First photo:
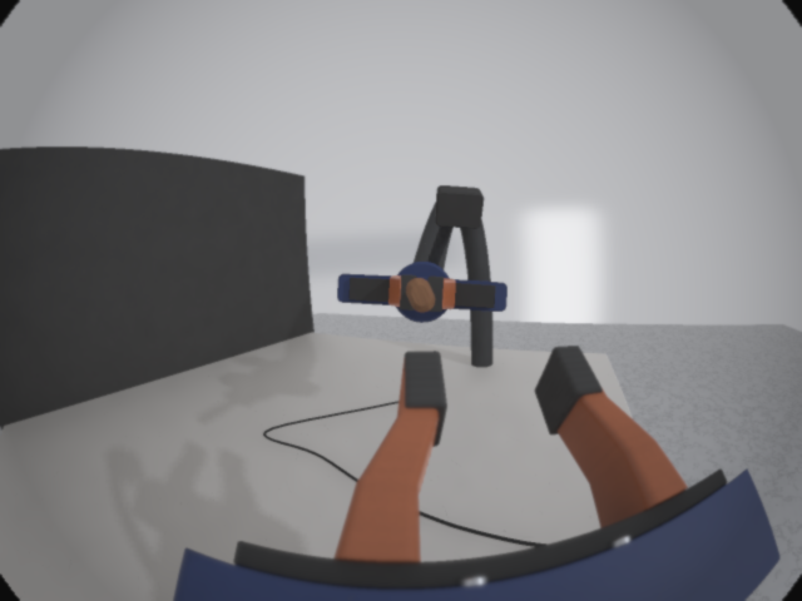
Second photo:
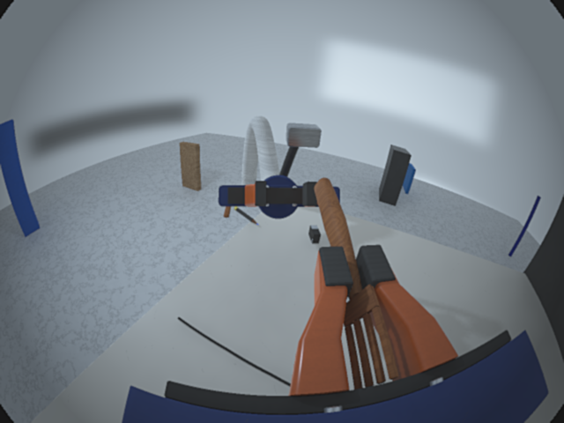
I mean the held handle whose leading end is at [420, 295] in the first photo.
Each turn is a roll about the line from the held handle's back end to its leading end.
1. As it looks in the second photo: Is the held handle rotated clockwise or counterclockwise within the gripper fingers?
clockwise
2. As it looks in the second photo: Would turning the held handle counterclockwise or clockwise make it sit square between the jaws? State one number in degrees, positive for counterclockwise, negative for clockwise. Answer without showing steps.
27
